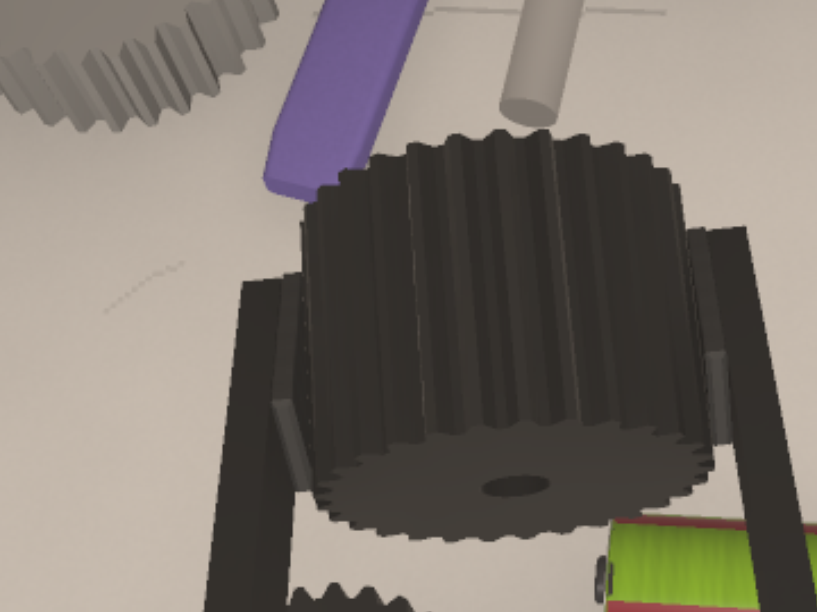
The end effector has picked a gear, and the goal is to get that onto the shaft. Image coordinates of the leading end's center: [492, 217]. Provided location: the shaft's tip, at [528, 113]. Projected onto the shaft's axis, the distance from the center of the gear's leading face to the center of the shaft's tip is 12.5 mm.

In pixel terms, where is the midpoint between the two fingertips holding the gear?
[501, 294]
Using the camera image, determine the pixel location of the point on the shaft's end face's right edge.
[557, 120]
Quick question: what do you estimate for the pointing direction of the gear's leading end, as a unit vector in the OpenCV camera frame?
[-0.10, -0.92, 0.37]
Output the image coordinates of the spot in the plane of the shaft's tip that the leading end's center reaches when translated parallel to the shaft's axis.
[523, 87]
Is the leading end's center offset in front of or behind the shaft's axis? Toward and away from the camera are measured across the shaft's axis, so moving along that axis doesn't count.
In front
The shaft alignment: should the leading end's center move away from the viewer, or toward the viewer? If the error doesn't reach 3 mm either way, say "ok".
Away
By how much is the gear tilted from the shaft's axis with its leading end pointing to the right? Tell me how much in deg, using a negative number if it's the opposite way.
-16
